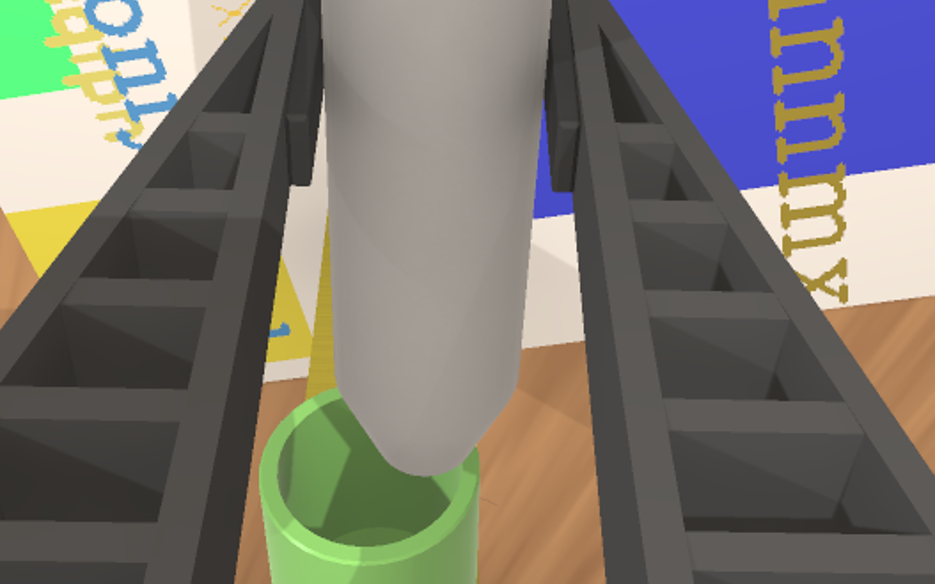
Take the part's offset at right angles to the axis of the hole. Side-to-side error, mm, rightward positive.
7.9 mm

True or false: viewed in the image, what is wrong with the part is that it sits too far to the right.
True
